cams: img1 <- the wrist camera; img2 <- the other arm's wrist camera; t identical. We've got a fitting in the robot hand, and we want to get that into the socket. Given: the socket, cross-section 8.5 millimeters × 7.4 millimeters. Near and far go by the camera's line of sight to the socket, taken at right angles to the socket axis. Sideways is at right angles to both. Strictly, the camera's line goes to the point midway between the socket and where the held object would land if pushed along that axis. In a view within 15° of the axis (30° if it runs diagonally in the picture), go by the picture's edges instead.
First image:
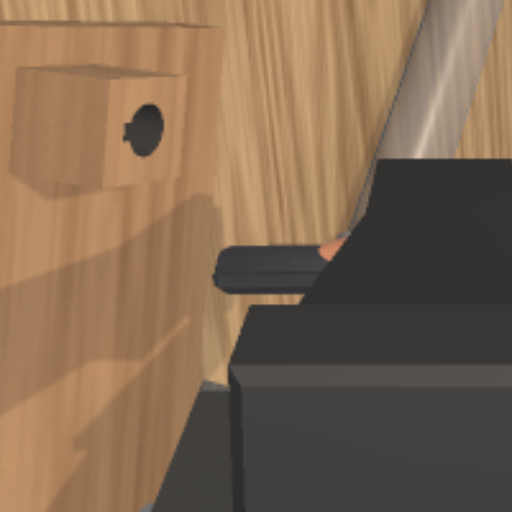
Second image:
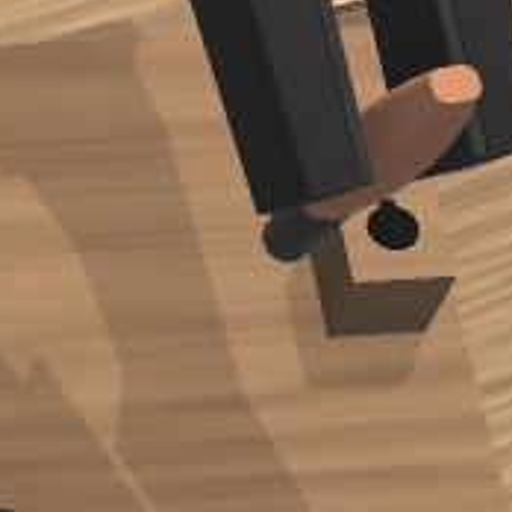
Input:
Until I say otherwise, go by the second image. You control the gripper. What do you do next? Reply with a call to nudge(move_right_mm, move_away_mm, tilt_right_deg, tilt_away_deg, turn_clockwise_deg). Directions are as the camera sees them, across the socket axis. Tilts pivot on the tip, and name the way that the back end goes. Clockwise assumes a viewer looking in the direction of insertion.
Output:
nudge(12.7, 15.4, -13, 6, 10)
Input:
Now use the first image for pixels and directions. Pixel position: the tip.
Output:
(224, 270)
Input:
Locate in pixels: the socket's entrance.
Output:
(146, 130)
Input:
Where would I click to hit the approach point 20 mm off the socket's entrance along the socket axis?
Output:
(269, 148)
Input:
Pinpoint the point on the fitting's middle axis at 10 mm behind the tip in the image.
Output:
(291, 269)
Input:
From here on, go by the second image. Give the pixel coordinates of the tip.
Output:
(283, 241)
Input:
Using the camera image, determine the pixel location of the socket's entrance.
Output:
(393, 227)
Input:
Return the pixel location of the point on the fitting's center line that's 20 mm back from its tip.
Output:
(344, 185)
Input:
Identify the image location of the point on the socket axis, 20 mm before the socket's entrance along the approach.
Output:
(432, 146)
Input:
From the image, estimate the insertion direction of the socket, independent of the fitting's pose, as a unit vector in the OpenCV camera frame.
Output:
[-0.02, 0.48, 0.87]
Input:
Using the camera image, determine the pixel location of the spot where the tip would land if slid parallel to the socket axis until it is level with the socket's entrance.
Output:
(269, 278)
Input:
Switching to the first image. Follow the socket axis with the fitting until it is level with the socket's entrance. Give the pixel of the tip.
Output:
(167, 258)
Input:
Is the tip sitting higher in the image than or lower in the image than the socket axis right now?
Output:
Lower
